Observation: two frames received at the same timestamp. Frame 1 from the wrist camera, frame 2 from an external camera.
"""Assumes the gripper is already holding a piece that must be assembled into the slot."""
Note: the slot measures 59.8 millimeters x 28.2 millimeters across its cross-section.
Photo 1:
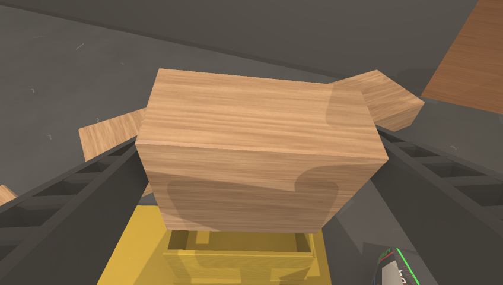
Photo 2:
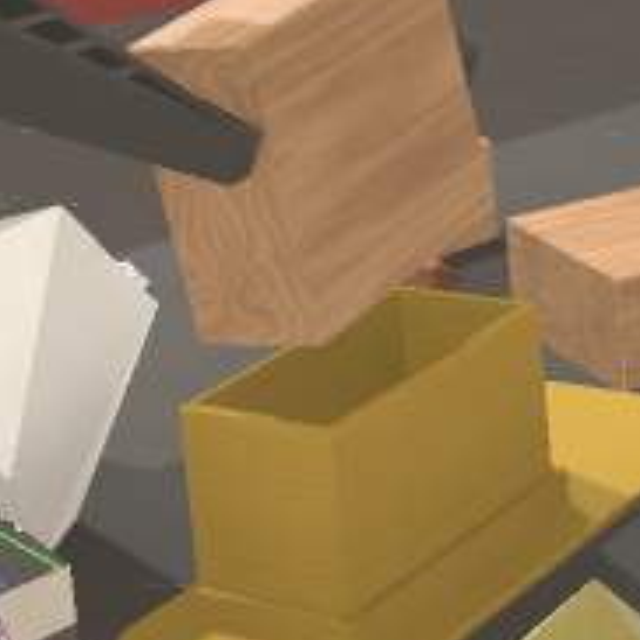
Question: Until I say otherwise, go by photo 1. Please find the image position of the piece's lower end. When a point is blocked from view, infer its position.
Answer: [243, 201]
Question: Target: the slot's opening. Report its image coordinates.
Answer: [240, 219]
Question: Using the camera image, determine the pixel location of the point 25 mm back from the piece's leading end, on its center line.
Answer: [251, 169]
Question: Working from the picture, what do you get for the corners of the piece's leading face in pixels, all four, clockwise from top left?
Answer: [179, 173], [305, 179], [313, 232], [169, 228]
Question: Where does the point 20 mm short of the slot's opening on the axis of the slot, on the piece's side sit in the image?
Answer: [240, 195]
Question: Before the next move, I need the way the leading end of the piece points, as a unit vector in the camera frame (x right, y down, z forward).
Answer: [-0.13, 0.61, 0.78]
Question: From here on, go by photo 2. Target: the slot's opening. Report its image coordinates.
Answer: [365, 352]
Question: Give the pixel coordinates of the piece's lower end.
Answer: [354, 274]
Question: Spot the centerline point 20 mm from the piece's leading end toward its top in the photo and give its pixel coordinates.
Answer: [328, 169]
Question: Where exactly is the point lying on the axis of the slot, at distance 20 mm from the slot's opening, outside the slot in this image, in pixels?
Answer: [355, 244]
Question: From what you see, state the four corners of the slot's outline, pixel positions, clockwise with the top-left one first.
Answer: [194, 403], [398, 288], [524, 304], [327, 424]
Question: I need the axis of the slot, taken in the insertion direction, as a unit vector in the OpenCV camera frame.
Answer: [0.07, 0.98, 0.18]
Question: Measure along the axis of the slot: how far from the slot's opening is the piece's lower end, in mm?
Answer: 15 mm
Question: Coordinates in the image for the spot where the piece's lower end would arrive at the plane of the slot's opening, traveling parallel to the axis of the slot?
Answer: [362, 355]
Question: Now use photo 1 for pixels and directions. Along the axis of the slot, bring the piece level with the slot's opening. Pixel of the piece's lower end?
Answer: [243, 218]
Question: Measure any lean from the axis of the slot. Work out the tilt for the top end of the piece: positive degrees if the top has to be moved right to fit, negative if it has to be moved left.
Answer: -6°
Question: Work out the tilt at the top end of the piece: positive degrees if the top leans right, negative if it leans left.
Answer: +6°
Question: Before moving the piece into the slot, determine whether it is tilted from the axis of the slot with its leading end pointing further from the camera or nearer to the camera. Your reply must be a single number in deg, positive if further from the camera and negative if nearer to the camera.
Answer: 6
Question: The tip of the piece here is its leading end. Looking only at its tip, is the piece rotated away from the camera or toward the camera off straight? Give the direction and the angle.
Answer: Away from the camera, 6°
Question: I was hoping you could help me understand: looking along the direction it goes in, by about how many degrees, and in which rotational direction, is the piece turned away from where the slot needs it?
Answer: 2° counterclockwise
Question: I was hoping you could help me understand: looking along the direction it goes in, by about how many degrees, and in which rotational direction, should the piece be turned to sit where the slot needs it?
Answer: 2° clockwise
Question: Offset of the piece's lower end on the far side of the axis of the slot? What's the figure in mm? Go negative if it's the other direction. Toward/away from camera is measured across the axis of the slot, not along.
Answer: 0
